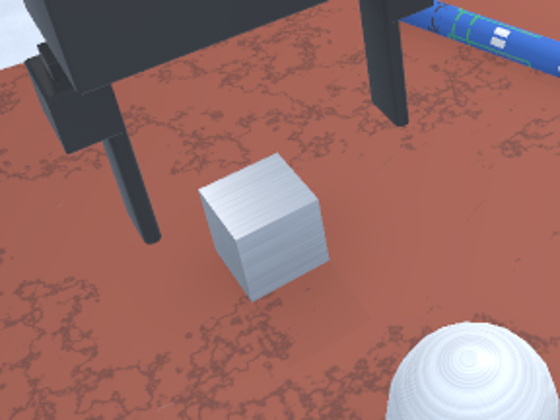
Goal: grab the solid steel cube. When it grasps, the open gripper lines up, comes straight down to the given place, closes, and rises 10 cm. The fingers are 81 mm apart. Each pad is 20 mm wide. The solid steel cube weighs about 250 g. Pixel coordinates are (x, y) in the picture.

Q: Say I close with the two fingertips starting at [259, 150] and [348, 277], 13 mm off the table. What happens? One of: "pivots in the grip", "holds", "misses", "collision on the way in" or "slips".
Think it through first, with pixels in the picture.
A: Way in: clear.
The fingers overlap it by 18 mm from their tips.
Width at the pads: 31 mm
Once gripped, the pads press on it head-on.
Weight: about 250 g
Center of mass: [265, 225], 13 mm horizontally from the middle of where it's gripped
The pads can hold that.
Answer: holds
